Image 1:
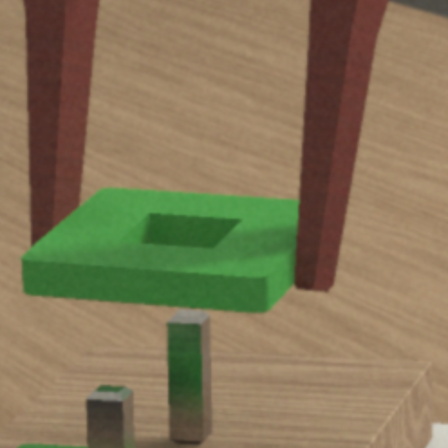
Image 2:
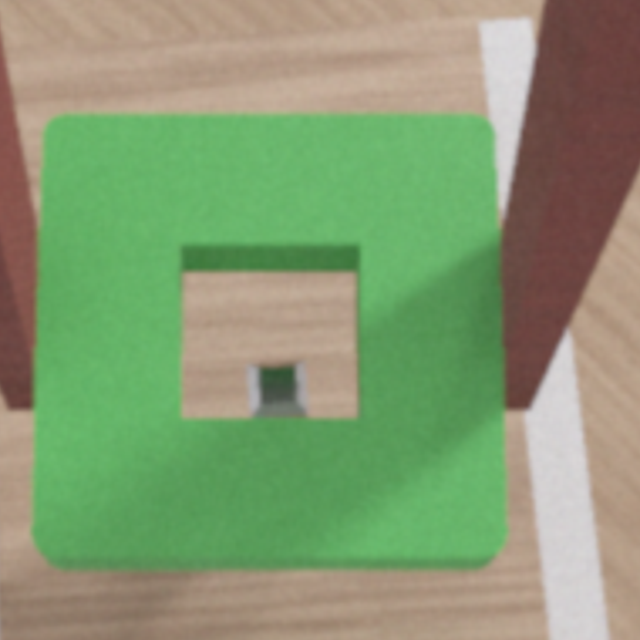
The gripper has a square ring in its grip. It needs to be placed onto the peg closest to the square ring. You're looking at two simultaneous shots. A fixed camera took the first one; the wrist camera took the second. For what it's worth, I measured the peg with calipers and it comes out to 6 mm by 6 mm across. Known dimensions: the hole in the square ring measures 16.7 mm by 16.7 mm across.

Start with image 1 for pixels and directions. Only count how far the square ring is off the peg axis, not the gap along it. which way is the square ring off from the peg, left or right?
left
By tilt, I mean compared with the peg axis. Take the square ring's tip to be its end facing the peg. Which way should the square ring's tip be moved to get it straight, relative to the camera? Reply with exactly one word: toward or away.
toward
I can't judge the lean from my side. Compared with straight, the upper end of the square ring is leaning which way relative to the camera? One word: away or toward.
toward
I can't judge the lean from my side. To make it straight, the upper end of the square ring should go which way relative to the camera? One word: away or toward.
away
